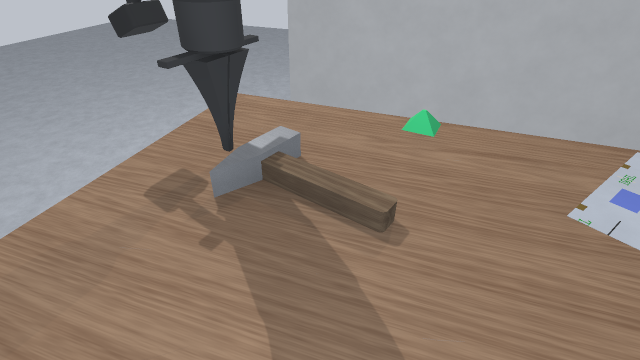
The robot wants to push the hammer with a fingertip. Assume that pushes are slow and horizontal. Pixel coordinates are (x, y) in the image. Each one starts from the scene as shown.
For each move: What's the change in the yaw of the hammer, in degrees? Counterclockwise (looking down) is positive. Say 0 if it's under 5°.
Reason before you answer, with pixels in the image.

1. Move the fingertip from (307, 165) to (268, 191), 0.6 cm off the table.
Center of mass: (267, 158)
Looking along the push, its line passes 3.5 cm left of the center of mass.
Pushing on the left turns it clockwise.
Answer: -47

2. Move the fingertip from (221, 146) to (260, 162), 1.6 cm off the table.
Center of mass: (267, 158)
Looking along the push, its line passes 1.2 cm right of the center of mass.
Pushing on the right turns it counterclockwise.
Answer: 19
